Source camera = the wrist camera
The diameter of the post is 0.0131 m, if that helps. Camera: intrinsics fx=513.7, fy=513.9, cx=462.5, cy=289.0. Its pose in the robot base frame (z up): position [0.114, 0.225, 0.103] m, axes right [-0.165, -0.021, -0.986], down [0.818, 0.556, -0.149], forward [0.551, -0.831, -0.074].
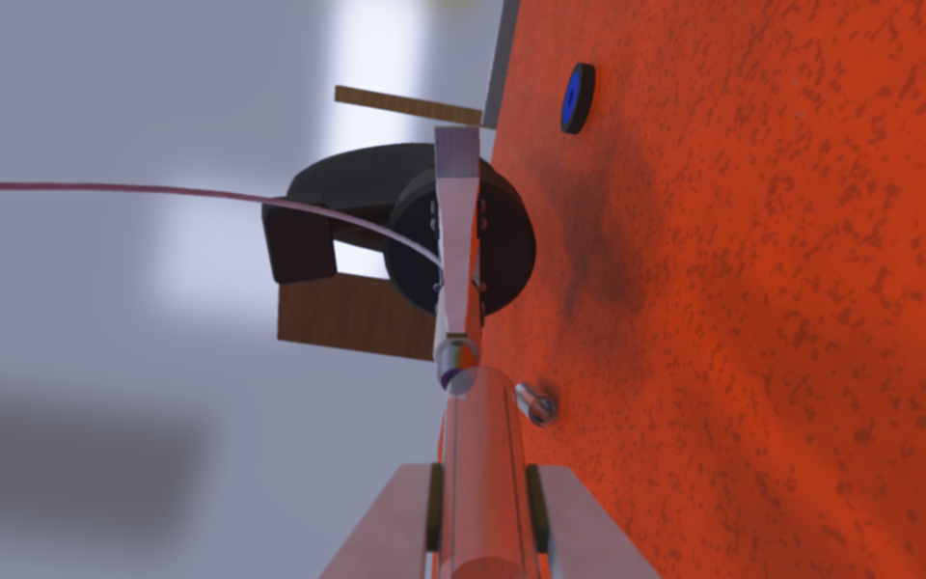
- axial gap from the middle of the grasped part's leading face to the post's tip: 21 mm
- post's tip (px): [457, 381]

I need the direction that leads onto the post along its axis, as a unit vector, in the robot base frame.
[0.14, -0.99, -0.01]
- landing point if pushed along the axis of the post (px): [479, 350]

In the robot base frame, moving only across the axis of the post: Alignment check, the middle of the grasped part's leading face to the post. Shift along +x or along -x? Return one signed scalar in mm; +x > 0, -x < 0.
12

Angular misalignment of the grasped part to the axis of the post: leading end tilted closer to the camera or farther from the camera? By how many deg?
3 degrees closer
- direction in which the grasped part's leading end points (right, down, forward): [0.00, -0.47, 0.88]
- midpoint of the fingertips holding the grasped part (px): [484, 474]
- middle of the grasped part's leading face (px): [481, 394]

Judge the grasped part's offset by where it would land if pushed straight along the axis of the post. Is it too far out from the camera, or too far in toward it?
Too far in toward the camera, 11 mm.

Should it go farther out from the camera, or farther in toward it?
Farther out from the camera, 11 mm.

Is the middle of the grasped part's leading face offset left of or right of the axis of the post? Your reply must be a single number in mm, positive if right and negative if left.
7

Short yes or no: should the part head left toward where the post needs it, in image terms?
Yes
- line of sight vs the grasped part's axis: 40 degrees

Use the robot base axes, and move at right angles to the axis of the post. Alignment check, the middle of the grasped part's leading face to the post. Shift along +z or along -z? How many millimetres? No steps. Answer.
5 mm +z
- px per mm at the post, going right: 3.2
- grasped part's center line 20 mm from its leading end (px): [483, 450]

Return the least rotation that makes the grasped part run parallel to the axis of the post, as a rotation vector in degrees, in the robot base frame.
[0, 0, 3]
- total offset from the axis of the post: 13 mm
